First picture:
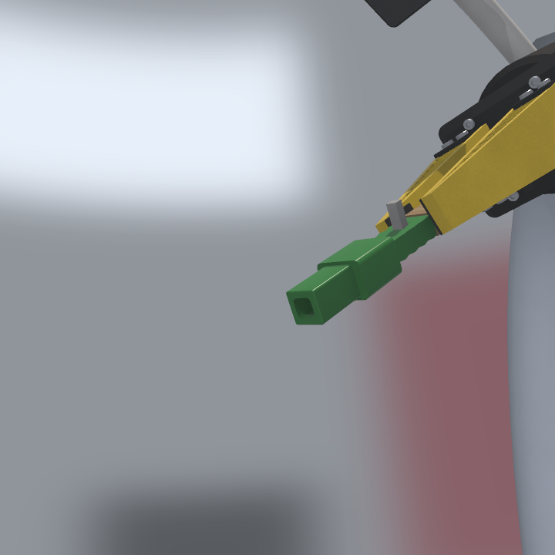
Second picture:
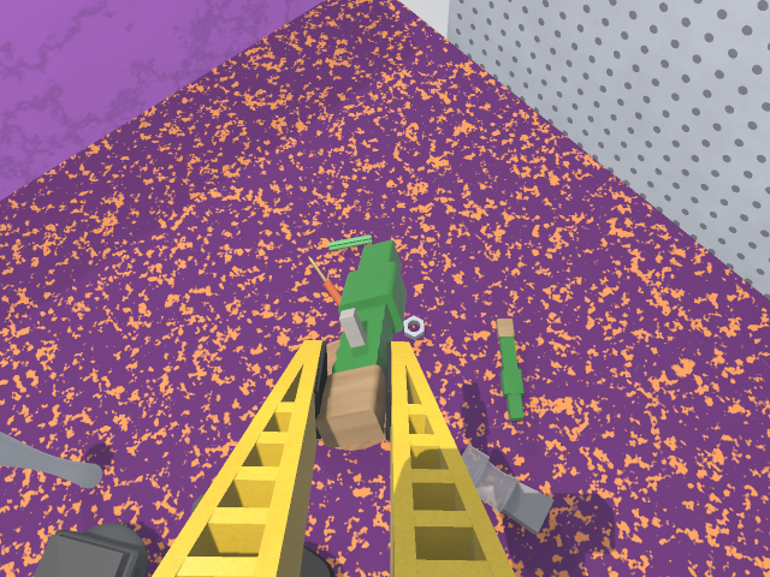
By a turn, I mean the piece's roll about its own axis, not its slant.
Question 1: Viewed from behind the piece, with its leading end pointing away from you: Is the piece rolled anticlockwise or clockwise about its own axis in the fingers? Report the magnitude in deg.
19° anticlockwise
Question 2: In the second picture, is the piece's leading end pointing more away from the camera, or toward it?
away
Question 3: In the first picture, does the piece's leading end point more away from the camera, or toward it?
toward
